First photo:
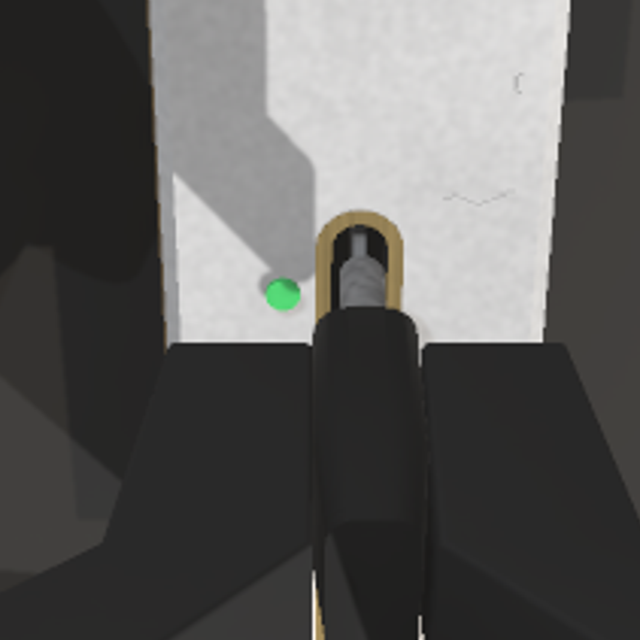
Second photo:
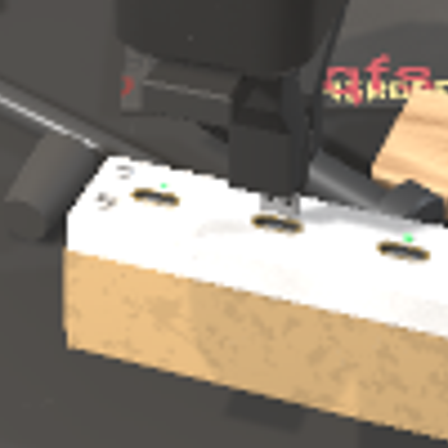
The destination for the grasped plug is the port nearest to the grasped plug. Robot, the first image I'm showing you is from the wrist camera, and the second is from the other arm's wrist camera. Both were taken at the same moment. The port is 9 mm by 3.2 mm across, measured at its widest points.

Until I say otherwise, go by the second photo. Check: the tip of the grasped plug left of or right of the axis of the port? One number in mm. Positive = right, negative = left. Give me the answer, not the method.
0.3
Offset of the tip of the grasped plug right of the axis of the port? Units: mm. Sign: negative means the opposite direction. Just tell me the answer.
0.3
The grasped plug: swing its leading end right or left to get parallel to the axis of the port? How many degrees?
0°
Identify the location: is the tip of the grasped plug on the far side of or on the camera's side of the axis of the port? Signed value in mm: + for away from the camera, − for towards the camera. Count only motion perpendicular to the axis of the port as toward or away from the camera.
-0.1
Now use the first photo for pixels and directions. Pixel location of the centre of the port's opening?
x=359, y=292
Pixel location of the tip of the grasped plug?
x=360, y=317
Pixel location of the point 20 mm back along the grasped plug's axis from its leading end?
x=370, y=536
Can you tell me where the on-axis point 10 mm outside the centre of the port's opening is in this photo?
x=362, y=388
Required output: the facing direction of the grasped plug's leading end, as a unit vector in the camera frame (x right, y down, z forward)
[0.00, -0.58, 0.81]
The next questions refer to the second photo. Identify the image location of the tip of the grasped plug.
x=279, y=211
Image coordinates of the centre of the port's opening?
x=277, y=224
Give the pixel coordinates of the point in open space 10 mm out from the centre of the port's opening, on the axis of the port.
x=278, y=183
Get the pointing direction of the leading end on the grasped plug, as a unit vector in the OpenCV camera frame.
[-0.02, 0.87, 0.49]
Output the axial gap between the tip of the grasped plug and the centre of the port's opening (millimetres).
3.3 mm
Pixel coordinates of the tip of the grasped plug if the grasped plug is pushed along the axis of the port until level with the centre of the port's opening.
x=278, y=224
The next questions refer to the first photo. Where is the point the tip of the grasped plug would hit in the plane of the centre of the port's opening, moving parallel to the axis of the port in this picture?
x=359, y=287
